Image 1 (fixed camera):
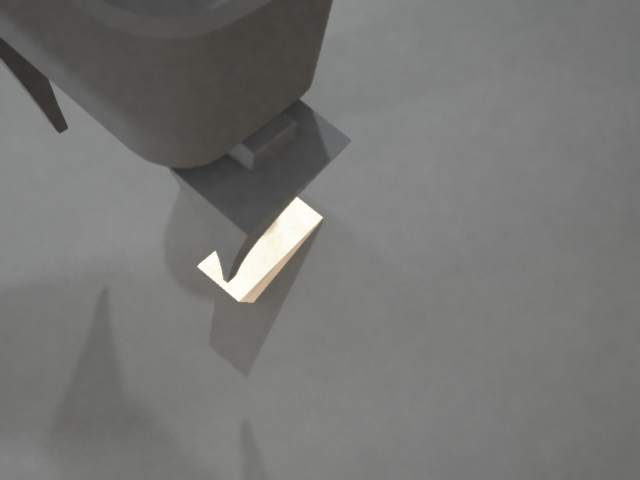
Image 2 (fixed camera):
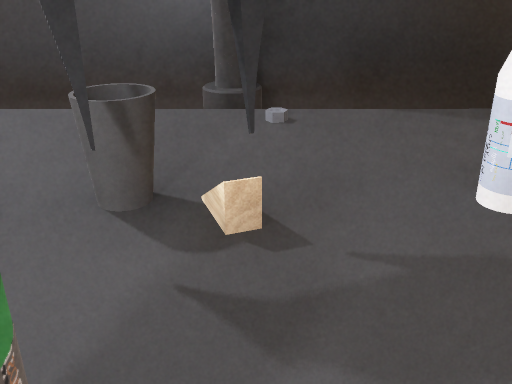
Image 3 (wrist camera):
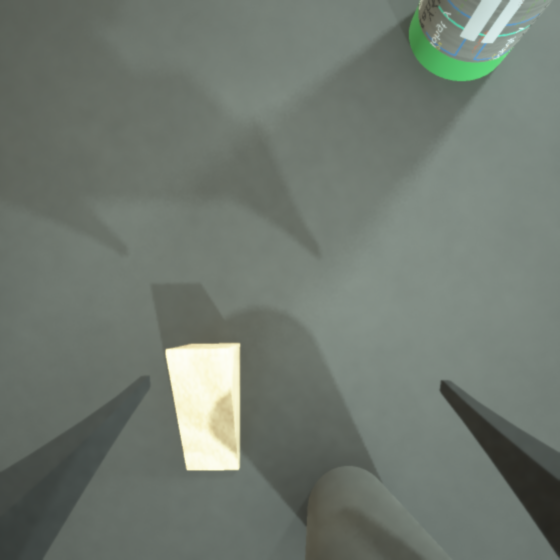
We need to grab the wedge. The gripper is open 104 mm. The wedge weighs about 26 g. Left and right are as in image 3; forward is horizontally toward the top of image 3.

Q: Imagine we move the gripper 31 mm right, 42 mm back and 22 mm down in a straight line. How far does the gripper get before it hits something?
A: All the way
